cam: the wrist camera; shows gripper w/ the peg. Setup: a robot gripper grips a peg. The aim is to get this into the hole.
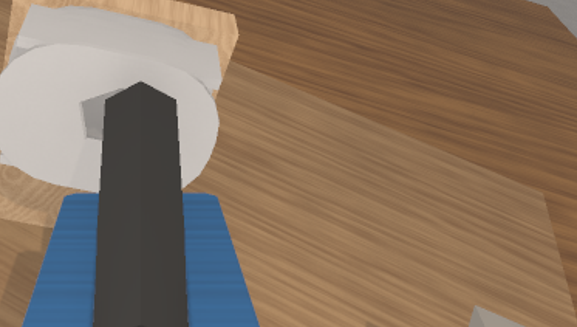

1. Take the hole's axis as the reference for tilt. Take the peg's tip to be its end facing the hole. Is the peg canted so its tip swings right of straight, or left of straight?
Left
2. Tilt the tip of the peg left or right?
Right
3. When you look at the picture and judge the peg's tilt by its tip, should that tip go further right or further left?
The tip should go further right.
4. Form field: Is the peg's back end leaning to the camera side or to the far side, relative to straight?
The back end leans 10° to the far side.
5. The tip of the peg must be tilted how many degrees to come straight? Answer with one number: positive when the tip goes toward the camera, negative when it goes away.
-10°
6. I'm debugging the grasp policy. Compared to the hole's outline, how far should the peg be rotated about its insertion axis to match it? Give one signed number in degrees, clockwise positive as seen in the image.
13°
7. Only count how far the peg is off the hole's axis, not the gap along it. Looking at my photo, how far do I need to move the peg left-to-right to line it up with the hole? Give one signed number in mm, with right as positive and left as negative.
-6 mm
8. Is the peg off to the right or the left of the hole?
It's off to the right.
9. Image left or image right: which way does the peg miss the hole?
Image right
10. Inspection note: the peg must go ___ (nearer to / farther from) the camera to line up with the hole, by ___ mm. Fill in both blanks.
Farther from, 9 mm
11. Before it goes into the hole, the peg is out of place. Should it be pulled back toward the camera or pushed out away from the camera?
Pushed out
